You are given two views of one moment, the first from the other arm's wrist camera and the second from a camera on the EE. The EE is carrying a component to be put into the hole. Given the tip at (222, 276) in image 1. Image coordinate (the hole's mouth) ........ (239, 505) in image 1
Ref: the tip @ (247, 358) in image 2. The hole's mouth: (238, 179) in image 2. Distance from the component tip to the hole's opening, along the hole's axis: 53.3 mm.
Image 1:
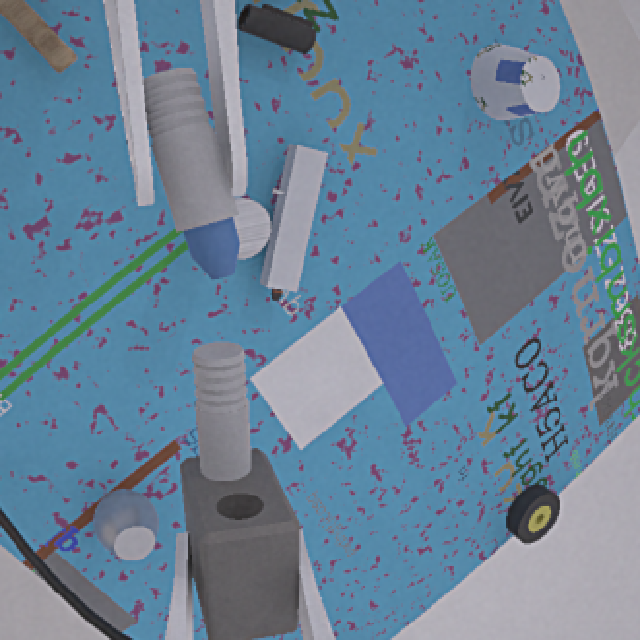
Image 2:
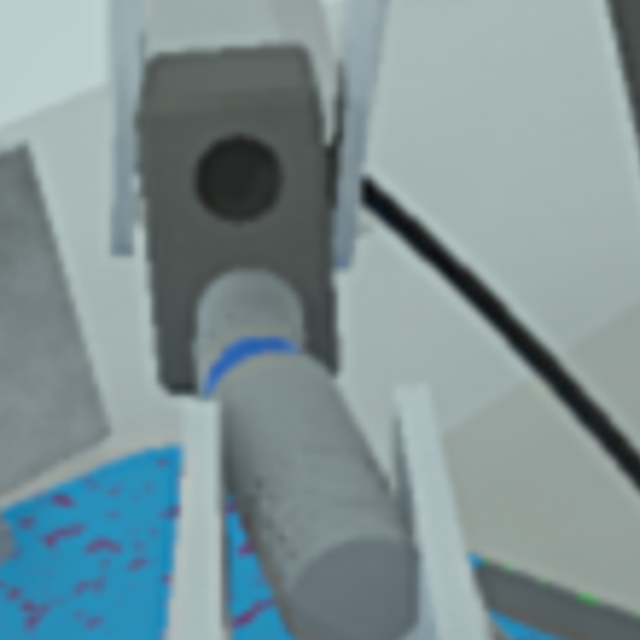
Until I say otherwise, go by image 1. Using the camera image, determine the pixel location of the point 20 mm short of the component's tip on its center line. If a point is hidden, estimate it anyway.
(196, 184)

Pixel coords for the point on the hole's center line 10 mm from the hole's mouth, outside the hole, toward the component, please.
(238, 469)

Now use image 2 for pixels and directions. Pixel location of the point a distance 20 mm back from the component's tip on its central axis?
(292, 456)

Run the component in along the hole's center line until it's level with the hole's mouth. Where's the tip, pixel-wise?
(241, 221)

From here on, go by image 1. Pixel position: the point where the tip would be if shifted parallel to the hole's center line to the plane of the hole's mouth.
(235, 493)

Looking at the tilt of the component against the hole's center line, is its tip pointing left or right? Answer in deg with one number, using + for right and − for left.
12

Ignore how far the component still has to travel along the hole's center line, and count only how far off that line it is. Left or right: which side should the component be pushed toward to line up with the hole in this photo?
right

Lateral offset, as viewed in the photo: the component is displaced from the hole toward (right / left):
Left

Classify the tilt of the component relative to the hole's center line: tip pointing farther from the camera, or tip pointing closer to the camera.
Closer

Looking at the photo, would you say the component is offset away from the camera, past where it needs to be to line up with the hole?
Yes

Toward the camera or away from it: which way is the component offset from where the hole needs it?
Away

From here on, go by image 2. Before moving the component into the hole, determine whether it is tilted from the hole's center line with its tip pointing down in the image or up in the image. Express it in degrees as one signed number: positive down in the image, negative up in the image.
-8
